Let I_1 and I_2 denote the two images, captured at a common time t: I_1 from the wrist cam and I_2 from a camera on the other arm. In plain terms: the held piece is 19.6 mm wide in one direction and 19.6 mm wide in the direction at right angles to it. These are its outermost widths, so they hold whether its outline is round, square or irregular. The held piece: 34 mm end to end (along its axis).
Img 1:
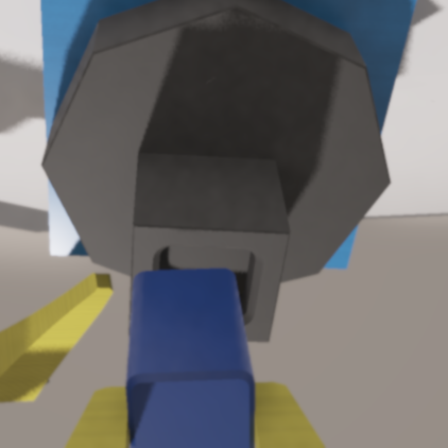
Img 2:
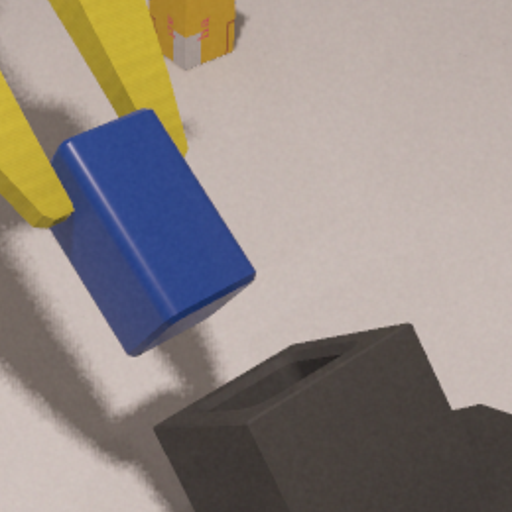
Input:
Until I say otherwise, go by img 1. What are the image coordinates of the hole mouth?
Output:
(205,288)
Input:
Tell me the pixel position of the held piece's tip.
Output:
(185,311)
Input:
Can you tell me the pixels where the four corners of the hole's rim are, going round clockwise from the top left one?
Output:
(160,249), (257,254), (246,323), (155,319)
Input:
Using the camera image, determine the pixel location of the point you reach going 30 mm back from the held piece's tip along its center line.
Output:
(191,412)
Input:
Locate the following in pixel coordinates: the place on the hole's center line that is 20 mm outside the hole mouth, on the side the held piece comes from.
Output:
(208,358)
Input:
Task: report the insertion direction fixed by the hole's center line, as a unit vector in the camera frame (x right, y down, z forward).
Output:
[0.02, -0.57, 0.82]
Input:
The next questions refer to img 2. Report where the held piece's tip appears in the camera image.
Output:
(193,319)
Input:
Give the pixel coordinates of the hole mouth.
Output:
(272,377)
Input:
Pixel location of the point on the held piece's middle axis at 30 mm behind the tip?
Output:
(99,169)
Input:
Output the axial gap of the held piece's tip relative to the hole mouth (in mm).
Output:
14 mm
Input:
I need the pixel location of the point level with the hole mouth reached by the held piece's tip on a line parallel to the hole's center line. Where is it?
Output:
(229,393)
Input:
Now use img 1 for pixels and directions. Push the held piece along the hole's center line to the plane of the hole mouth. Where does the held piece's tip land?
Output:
(184,264)
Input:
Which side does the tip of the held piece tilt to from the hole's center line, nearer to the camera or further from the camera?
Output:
Further
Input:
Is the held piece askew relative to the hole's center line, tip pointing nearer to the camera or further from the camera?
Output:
Further
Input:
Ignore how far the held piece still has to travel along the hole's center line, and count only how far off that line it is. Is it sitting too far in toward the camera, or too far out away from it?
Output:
Too far in toward the camera
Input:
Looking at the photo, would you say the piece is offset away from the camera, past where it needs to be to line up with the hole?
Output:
No
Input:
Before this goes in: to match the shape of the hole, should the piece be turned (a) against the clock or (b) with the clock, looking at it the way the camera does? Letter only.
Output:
b
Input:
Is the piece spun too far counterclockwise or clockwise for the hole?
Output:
Counterclockwise
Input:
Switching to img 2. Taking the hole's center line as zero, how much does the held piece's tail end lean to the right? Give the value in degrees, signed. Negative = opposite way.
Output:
-6
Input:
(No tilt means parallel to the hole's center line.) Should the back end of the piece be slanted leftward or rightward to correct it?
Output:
It should be slanted rightward.
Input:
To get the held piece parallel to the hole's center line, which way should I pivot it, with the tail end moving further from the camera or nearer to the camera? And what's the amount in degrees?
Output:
Nearer, 11 degrees
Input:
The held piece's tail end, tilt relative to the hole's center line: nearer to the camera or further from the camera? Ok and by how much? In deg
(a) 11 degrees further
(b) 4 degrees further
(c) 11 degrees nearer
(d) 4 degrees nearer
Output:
a
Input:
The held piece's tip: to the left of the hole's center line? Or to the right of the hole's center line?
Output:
Left
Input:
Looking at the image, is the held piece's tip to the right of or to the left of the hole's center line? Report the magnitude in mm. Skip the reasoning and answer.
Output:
Left, 7 mm
